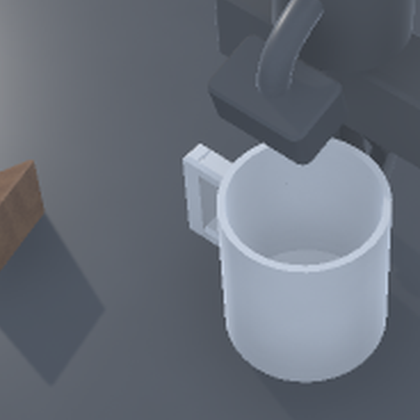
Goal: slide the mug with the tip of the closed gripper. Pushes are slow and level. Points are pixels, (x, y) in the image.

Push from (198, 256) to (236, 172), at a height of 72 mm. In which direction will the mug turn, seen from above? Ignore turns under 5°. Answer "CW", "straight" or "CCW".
CW

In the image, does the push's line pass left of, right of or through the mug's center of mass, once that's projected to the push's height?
Left of it

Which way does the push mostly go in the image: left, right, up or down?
up
